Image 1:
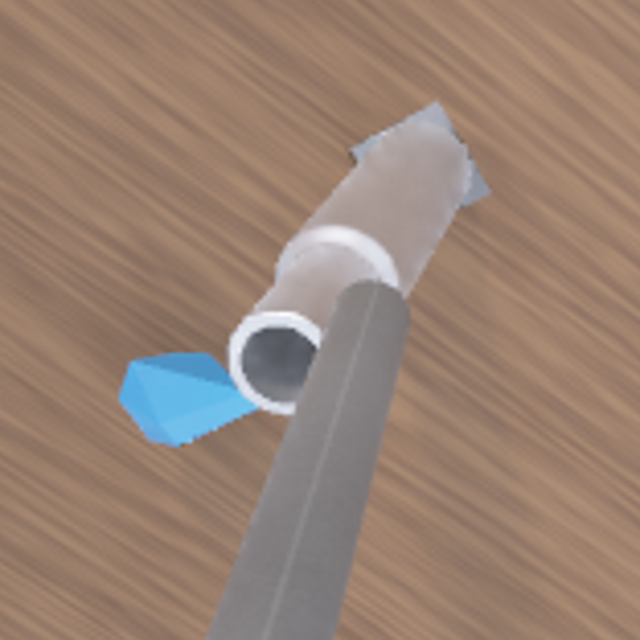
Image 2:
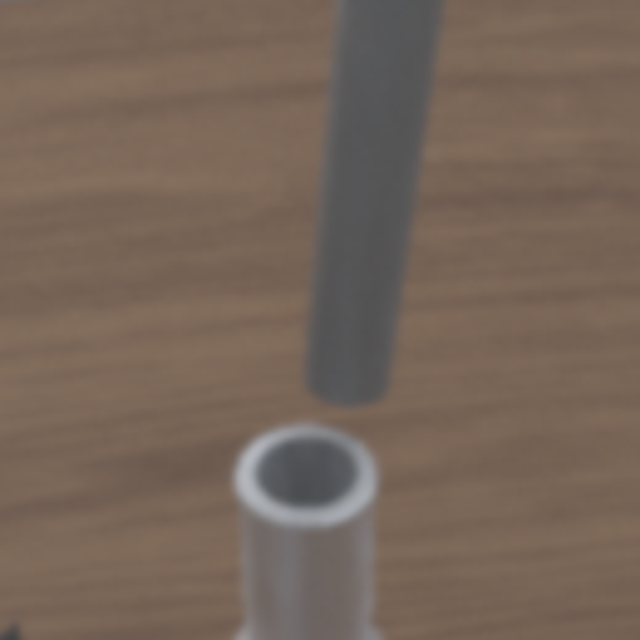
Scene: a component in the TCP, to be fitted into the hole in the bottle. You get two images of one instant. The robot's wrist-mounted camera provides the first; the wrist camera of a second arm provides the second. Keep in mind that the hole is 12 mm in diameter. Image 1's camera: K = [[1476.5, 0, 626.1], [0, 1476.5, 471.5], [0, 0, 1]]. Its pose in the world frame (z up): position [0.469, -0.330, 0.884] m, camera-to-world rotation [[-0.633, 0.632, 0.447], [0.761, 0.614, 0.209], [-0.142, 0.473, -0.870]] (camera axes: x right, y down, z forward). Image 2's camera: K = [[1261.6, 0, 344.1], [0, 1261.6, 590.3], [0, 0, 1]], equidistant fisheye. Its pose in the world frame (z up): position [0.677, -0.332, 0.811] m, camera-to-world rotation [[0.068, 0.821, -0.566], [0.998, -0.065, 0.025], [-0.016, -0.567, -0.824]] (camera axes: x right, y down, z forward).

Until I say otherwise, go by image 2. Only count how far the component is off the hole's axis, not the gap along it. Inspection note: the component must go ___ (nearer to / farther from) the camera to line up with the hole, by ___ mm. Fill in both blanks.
Nearer to, 15.1 mm
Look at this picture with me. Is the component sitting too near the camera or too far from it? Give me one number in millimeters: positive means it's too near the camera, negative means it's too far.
-15.1 mm
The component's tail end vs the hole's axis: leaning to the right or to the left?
right
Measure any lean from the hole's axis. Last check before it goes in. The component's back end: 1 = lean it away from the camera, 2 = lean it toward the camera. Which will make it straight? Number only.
2
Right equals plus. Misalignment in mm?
4.6 mm
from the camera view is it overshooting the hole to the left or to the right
to the right
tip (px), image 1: [372, 316]
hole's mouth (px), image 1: [281, 365]
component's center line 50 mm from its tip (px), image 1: [322, 476]
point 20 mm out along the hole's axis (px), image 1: [241, 422]
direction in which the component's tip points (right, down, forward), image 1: [-0.05, -0.44, 0.90]
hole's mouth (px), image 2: [306, 471]
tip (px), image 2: [345, 380]
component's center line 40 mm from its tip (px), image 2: [381, 76]
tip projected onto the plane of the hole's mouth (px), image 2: [345, 384]
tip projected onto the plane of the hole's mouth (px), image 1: [373, 315]
